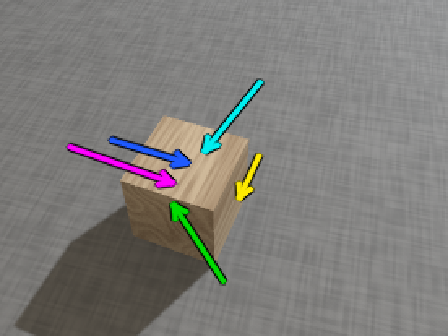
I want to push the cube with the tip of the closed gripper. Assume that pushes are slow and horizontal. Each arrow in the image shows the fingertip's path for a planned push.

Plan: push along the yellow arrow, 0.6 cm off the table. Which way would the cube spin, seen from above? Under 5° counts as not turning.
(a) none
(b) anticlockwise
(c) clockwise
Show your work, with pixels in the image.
The push goes from (259, 155) to (239, 197).
In the image, it goes mostly down.
The center of mass is at (188, 189). Projected to the push's height, it's at (190, 208).
The push's line passes right of the center of mass.
Pushing down, right of the center of mass, turns it clockwise.
Answer: c
